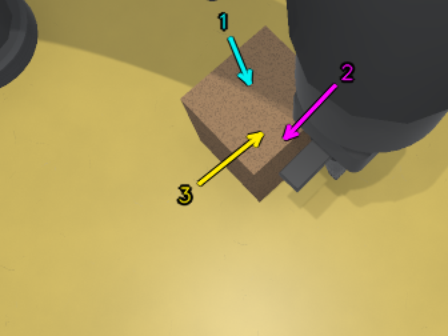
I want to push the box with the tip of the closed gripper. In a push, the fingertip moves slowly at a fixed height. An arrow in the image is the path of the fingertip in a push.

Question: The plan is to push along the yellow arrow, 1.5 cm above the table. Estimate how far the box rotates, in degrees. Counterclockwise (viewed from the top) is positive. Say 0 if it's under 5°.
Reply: 0
